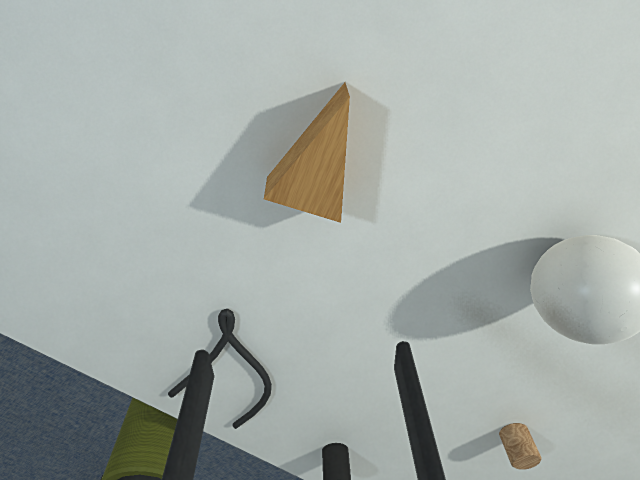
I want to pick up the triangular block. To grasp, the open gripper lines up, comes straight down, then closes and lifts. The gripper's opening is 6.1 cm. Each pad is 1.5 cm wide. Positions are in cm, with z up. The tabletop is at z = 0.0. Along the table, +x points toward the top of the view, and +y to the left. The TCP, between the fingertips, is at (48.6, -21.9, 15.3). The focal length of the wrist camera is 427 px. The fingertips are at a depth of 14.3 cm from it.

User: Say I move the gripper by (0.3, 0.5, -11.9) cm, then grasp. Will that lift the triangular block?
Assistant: No
